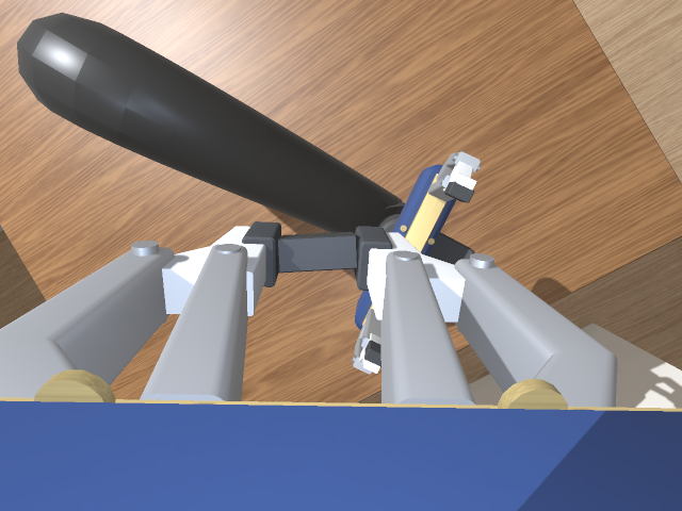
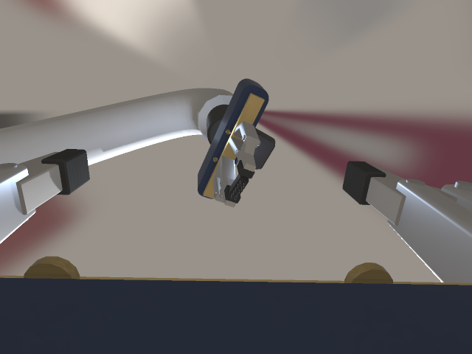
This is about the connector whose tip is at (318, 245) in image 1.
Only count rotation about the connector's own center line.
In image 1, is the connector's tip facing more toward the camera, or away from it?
away

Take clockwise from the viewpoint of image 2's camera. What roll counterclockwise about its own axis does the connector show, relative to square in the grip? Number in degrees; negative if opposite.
-5
